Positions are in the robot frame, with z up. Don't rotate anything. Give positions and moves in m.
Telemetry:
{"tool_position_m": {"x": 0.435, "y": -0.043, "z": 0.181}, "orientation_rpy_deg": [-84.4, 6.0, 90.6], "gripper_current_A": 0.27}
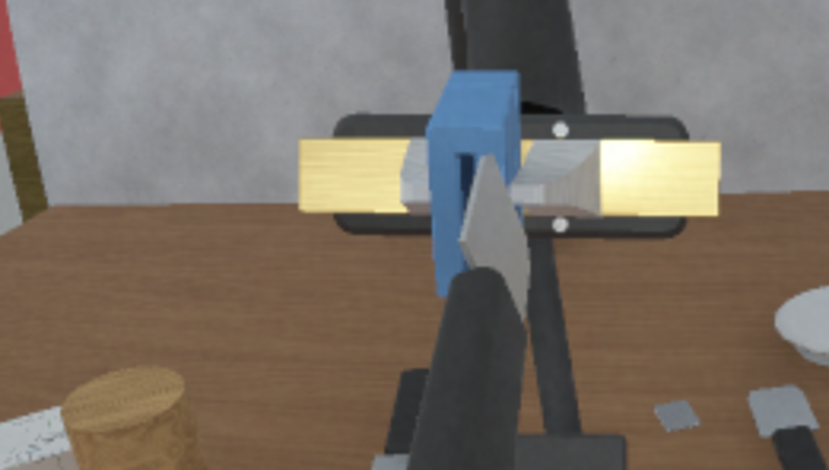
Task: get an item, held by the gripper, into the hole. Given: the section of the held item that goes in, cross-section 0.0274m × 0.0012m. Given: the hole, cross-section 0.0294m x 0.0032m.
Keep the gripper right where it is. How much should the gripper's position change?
{"x": 0.000, "y": 0.000, "z": 0.000}
